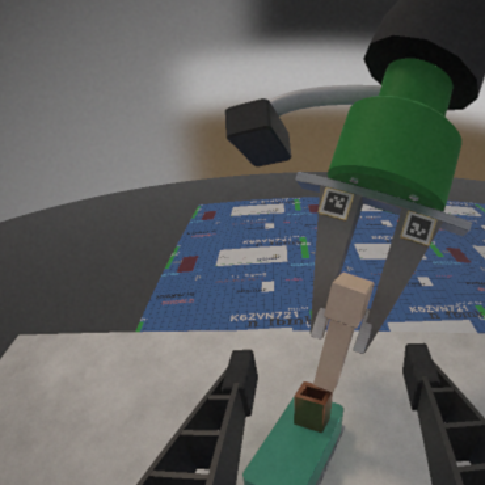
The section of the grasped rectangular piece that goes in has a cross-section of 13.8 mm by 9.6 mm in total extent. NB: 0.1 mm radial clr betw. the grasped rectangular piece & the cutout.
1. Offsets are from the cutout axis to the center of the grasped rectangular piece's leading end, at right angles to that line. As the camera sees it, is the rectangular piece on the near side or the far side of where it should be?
the far side
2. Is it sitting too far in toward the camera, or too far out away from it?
Too far out away from it
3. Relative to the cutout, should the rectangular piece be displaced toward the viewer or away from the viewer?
Toward the viewer
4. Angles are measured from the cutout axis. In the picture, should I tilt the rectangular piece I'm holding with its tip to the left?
No
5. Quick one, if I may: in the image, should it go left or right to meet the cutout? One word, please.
left
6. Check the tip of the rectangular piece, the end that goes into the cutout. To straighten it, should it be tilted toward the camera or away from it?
Away from it
